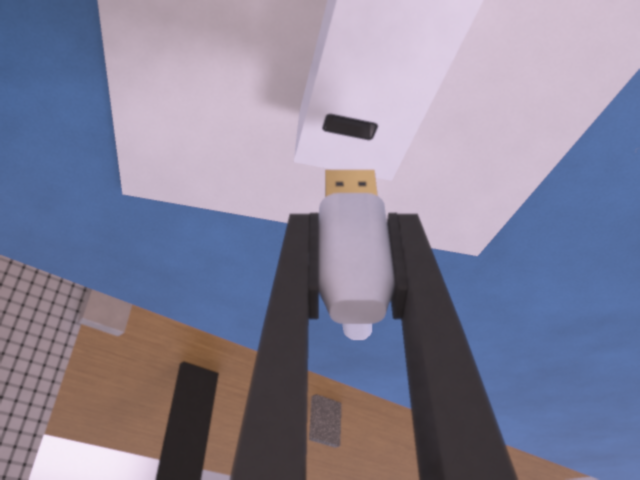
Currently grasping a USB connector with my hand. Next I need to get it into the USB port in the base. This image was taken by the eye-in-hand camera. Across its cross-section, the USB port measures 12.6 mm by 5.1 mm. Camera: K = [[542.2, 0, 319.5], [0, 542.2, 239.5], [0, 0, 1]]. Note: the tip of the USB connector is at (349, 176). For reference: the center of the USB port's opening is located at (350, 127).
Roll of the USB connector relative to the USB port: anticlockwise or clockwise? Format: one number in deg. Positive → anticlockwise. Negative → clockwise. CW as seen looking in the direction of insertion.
13

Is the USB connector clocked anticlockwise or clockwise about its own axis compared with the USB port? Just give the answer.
Anticlockwise

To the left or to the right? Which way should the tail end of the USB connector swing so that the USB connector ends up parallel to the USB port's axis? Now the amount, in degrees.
3° left

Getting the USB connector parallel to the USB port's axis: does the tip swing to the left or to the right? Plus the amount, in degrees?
3° right

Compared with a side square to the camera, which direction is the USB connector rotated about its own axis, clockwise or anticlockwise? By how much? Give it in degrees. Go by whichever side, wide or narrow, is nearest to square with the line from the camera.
5° clockwise

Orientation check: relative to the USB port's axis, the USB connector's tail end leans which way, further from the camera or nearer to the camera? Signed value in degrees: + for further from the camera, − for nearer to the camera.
-10

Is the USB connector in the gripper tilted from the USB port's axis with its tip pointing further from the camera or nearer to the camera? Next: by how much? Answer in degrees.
10° further
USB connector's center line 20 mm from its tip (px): (353, 234)
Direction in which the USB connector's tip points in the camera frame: [0.00, -0.71, 0.70]
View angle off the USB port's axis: 43°
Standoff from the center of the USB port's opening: 16.9 mm
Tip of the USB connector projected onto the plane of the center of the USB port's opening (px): (351, 127)
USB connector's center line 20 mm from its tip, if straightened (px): (347, 243)
